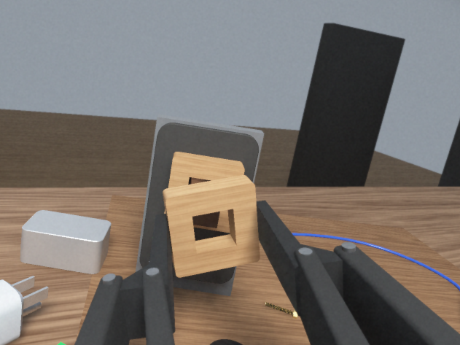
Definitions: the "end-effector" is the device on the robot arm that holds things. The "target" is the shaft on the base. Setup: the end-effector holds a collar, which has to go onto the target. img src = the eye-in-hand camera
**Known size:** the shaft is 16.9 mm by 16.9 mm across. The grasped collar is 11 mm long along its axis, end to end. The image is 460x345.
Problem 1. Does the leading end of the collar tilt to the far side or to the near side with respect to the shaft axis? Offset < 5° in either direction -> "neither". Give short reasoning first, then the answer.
Leading end at [209, 220]
10 mm back along its center line: [214, 230]
If it were straight, that would be at [210, 229]
The difference has a component of 1.2 px to the far side
At about 1.93 px/mm, that's 1.2 / 1.93 = 0.6 mm
Its tail end leans asin(0.6 / 10) = 3° that way, so its leading end points to the near side
Answer: neither
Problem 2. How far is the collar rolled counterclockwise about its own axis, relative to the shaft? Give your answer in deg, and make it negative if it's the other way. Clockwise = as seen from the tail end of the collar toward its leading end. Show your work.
Across its leading end, its midline runs from [167, 228] to [249, 212]
Matched to the shaft, that would run from [167, 217] to [249, 223]
So it's rolled about 16° counterclockwise
Answer: 16
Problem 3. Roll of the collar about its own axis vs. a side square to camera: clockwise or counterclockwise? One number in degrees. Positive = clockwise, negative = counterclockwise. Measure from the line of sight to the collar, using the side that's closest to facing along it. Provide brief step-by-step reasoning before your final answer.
Across its leading end, its midline runs from [167, 228] to [249, 212]
Square to the camera, that would run from [171, 240] to [246, 201]
So it's rolled about 19° clockwise
Answer: 19
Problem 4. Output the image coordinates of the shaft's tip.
[204, 211]
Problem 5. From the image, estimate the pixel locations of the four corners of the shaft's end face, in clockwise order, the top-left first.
[190, 194], [222, 199], [216, 228], [186, 223]
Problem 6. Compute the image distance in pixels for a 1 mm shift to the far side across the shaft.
1.7
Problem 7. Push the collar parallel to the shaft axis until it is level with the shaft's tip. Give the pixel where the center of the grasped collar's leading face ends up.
[208, 210]
